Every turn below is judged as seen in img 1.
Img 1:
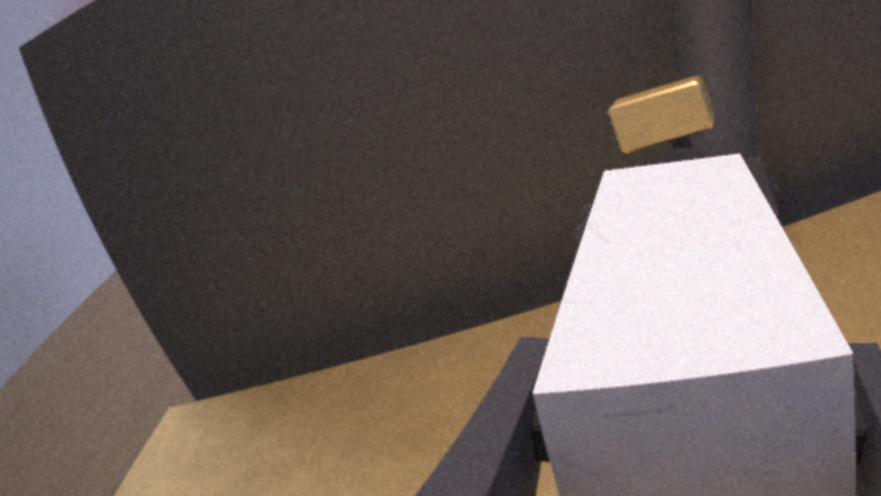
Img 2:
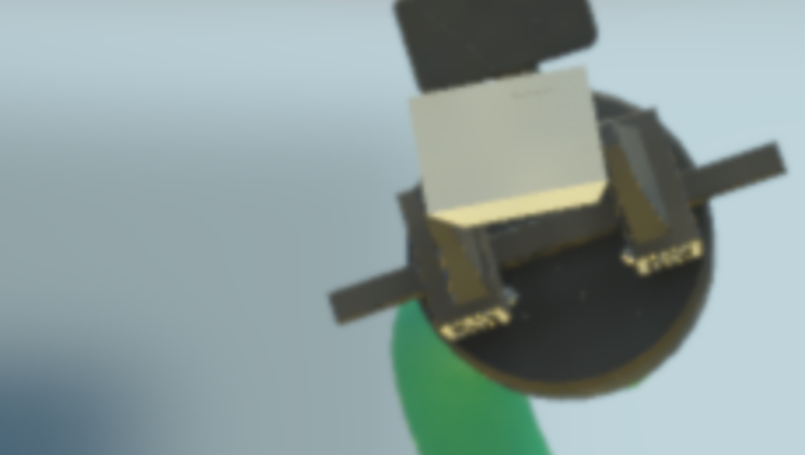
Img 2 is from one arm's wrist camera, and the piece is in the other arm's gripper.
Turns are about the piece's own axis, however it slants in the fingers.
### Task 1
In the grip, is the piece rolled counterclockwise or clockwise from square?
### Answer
Counterclockwise
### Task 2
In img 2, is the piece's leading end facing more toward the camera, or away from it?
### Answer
Toward
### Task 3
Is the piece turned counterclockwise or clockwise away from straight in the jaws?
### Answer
Counterclockwise
